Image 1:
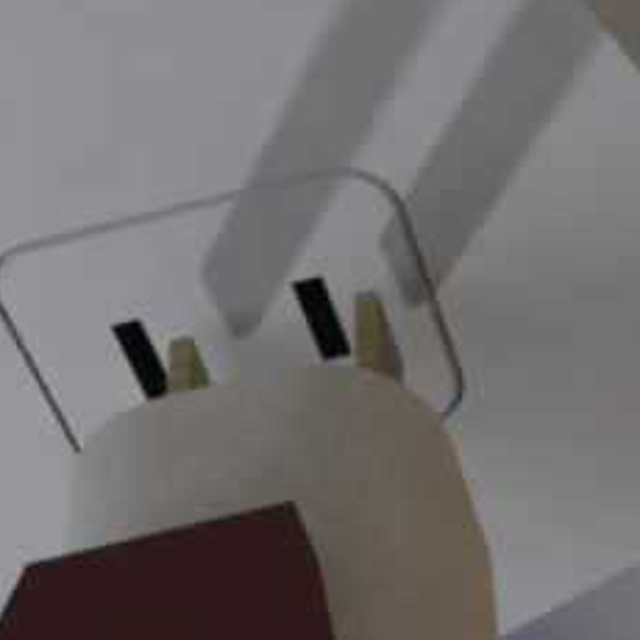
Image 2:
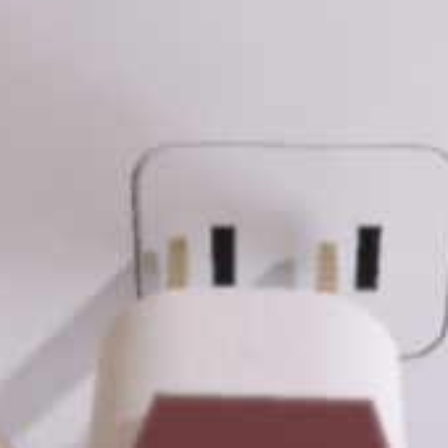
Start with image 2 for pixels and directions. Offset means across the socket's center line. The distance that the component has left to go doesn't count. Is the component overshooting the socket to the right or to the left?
left
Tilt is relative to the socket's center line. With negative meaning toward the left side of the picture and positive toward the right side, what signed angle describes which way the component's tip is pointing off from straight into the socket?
+2°
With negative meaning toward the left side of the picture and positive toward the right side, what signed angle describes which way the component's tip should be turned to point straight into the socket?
-2°
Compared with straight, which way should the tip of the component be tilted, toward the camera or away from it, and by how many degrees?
Away from the camera, 3°
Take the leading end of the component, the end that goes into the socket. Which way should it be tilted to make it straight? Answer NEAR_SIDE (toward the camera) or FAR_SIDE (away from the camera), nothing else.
FAR_SIDE
